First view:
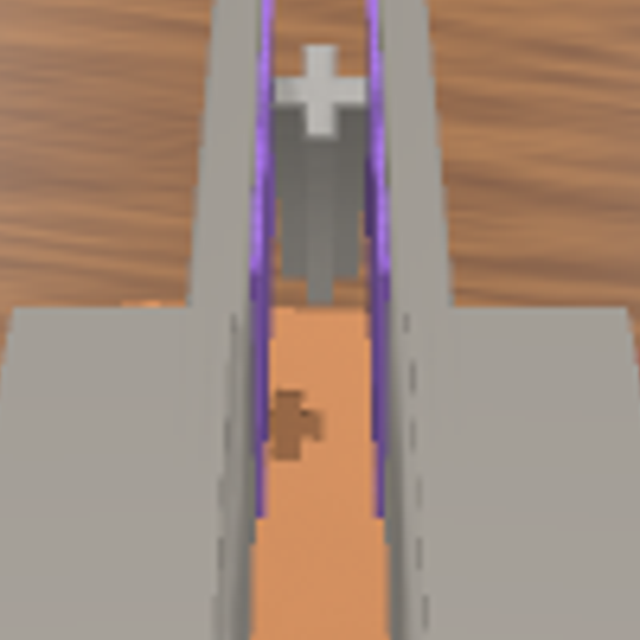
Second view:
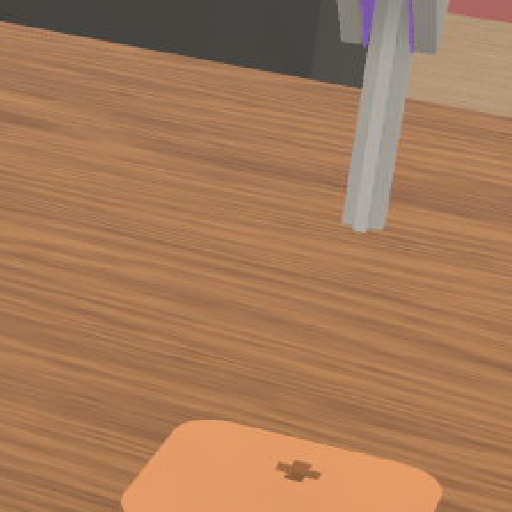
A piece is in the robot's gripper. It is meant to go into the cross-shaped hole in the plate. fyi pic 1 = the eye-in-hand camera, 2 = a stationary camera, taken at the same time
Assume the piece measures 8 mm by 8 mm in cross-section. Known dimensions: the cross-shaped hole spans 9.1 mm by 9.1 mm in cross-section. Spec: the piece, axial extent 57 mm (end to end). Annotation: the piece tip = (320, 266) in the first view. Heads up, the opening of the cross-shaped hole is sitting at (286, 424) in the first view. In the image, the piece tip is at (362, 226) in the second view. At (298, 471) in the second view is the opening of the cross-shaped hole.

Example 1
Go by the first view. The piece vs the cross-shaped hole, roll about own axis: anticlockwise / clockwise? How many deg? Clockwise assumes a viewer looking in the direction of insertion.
anticlockwise, 3°
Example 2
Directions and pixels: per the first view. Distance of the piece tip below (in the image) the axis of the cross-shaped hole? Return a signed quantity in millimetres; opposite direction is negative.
-5.0
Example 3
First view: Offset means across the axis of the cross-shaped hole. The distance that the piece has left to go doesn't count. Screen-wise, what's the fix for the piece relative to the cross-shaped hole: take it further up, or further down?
Take it further down on the screen.
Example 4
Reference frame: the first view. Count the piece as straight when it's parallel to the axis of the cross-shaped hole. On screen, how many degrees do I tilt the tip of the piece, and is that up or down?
2°, down
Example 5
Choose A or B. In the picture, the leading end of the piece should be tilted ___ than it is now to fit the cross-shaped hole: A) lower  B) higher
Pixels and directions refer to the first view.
A
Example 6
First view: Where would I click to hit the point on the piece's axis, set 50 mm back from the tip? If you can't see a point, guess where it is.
(319, 116)
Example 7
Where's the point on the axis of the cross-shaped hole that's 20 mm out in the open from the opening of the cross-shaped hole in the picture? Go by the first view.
(284, 387)
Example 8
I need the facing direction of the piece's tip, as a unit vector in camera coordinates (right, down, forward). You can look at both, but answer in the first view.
[0.00, 0.31, 0.95]
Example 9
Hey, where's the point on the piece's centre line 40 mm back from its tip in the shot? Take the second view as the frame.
(393, 29)
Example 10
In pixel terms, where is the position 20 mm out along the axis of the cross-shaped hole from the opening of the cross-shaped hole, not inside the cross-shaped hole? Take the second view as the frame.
(311, 384)
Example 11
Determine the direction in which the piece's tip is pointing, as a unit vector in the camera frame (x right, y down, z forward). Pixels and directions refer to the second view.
[-0.03, 0.90, 0.43]
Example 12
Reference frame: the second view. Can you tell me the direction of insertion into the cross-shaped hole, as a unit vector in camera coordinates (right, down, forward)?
[-0.05, 0.91, 0.41]
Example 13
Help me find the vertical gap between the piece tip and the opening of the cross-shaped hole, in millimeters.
53.5 mm
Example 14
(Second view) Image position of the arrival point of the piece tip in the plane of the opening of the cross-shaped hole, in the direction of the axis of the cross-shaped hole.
(323, 465)
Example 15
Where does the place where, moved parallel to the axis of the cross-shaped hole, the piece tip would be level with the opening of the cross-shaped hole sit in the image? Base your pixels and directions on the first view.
(321, 385)
